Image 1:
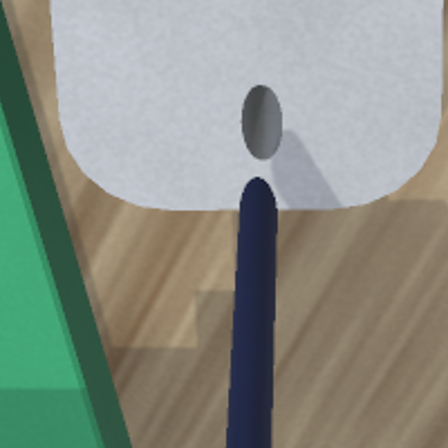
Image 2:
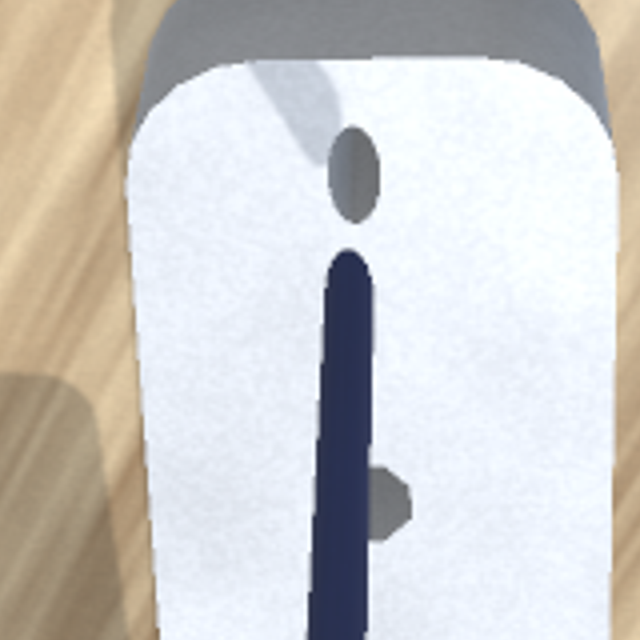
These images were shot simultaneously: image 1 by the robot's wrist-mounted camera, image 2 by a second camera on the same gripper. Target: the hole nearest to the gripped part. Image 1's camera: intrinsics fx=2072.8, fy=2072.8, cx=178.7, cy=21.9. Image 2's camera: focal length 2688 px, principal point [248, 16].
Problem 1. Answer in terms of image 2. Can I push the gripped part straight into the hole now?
Yes. It's lined up and straight, so slide it straight in.
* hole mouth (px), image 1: [262, 122]
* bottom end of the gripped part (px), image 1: [258, 213]
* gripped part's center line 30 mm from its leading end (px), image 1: [250, 401]
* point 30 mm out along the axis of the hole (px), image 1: [255, 282]
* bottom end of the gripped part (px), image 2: [349, 295]
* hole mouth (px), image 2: [354, 175]
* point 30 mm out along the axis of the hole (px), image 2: [346, 384]
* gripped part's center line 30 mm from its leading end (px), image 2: [340, 542]
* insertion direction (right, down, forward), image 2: [0.05, -0.44, 0.89]
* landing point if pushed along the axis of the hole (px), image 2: [354, 175]
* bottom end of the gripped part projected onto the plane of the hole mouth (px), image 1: [262, 122]
